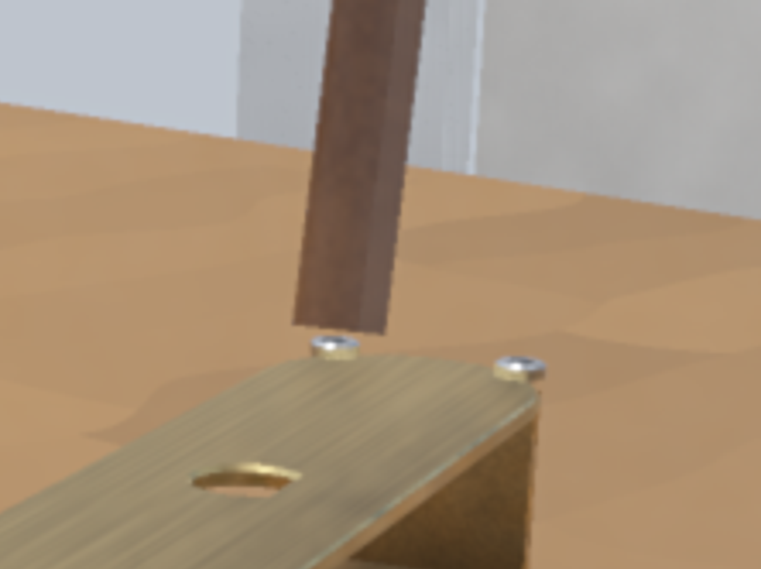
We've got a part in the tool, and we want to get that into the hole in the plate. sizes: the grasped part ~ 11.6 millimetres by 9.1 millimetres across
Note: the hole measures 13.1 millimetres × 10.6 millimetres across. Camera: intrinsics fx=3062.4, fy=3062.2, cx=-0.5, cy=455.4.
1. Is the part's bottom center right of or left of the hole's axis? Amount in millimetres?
Right, 10 mm

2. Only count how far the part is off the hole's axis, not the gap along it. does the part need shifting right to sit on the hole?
no

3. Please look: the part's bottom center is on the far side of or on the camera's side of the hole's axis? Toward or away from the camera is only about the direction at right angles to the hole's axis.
Camera's side

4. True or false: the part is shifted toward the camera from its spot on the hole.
True

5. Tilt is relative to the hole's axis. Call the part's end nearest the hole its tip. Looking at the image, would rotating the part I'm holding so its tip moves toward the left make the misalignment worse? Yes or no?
Yes

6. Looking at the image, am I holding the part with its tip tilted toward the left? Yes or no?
Yes

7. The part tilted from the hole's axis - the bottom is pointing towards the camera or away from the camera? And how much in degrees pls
Towards, 12°

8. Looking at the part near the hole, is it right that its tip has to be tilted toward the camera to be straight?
No
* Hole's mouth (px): (248, 480)
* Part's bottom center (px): (343, 331)
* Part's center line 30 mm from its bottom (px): (376, 61)
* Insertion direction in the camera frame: [-0.02, 0.97, 0.25]
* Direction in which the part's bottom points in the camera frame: [-0.12, 0.99, 0.05]
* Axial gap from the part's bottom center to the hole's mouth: 19 mm
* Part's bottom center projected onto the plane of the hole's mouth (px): (335, 493)
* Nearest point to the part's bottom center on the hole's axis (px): (255, 319)
